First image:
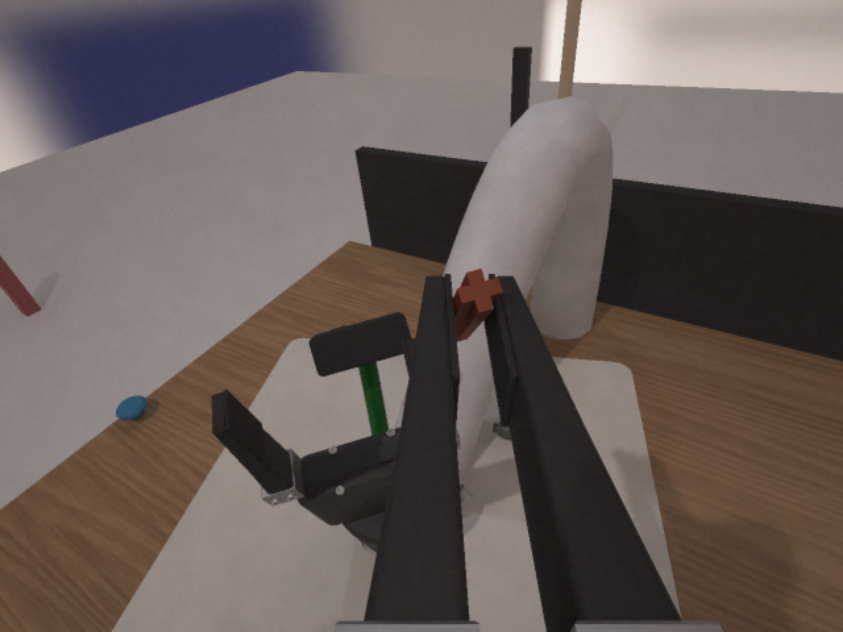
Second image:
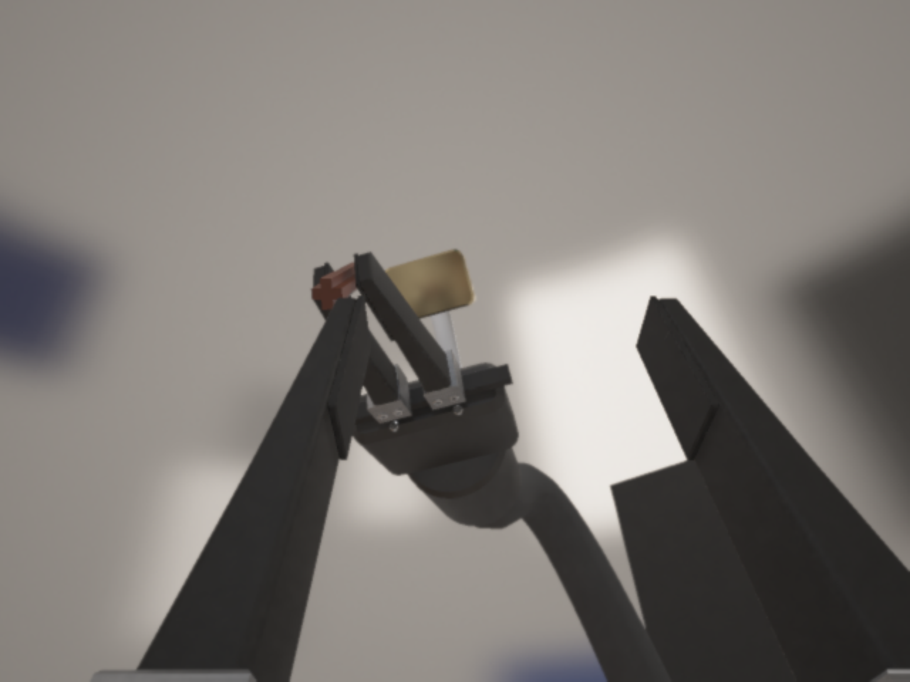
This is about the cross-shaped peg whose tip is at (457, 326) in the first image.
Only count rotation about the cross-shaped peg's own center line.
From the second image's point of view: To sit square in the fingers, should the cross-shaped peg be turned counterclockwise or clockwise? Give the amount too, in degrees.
Counterclockwise, 16°
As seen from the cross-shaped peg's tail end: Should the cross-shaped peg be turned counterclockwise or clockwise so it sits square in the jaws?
Clockwise
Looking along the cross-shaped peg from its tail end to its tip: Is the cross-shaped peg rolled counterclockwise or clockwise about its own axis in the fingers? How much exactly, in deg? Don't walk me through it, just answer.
Counterclockwise, 16°
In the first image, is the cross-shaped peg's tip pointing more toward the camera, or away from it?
Away
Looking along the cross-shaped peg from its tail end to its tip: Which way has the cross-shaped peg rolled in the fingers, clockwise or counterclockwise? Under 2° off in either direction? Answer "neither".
Counterclockwise
